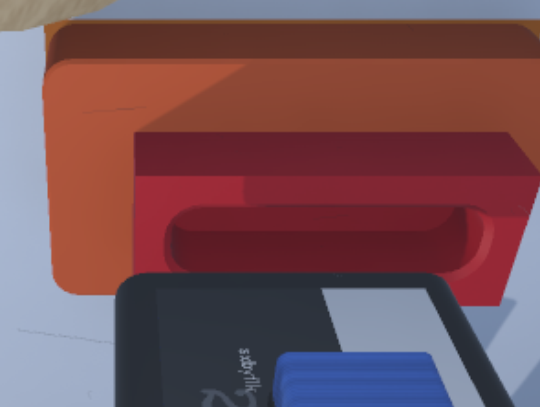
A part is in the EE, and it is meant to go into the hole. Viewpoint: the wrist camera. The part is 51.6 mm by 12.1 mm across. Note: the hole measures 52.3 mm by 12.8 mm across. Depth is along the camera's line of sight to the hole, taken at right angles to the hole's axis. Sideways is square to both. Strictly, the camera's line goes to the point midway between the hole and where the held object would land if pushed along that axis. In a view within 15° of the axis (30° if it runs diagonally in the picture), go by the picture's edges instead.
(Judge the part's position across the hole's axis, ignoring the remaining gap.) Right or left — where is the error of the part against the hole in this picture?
Left
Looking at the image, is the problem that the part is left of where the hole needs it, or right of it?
It's left of it.
